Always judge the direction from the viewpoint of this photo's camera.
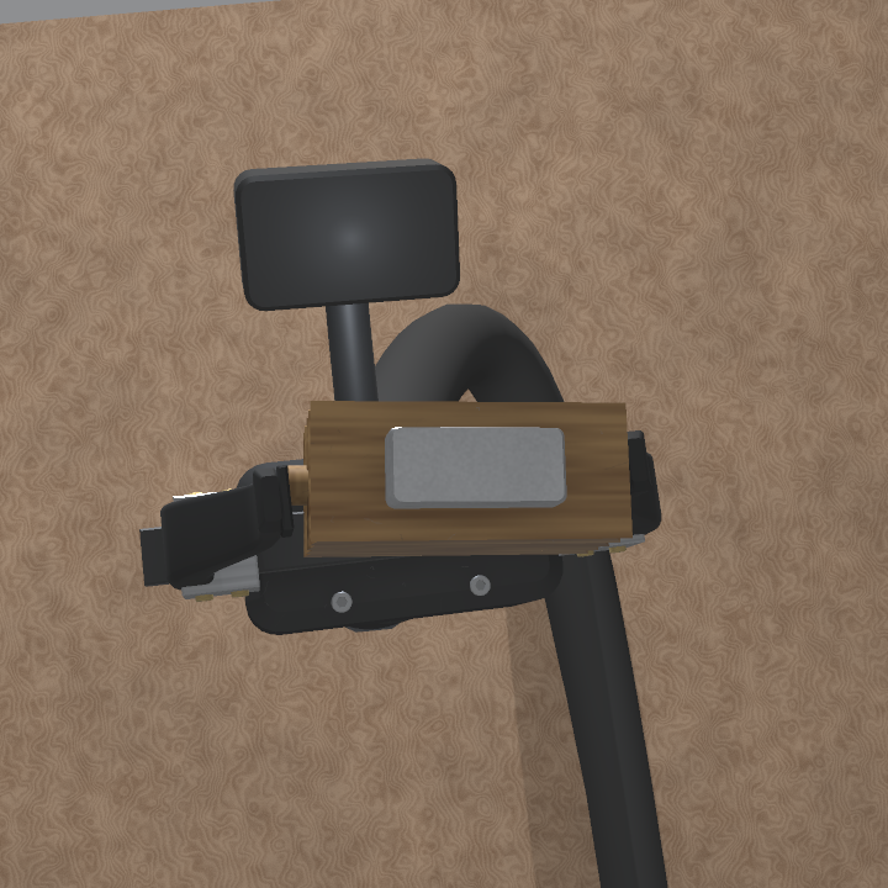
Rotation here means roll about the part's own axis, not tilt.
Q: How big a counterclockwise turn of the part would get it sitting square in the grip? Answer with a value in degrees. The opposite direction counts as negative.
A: +5.8
